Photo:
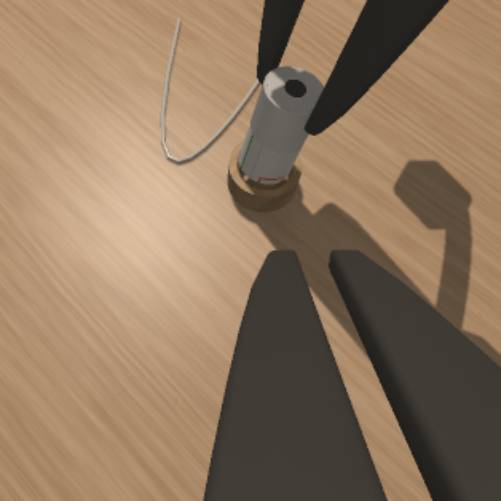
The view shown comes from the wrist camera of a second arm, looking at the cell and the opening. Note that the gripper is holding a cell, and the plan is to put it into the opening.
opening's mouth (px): (265, 165)
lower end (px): (264, 162)
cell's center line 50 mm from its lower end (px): (288, 104)
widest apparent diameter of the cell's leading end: 53 px
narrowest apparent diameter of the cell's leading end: 41 px
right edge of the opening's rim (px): (292, 170)
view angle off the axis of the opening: 35°
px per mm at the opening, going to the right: 1.6
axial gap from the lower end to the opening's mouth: 3.5 mm
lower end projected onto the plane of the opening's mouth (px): (263, 165)
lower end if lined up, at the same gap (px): (266, 161)
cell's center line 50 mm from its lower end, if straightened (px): (275, 107)
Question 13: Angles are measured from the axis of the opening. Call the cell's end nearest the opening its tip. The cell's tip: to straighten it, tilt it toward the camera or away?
Away, by 5°.
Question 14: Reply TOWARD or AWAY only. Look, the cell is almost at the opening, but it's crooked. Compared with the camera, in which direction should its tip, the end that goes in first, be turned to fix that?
AWAY
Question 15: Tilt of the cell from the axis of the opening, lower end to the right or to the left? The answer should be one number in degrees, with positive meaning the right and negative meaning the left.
-7
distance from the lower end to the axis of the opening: 1.1 mm
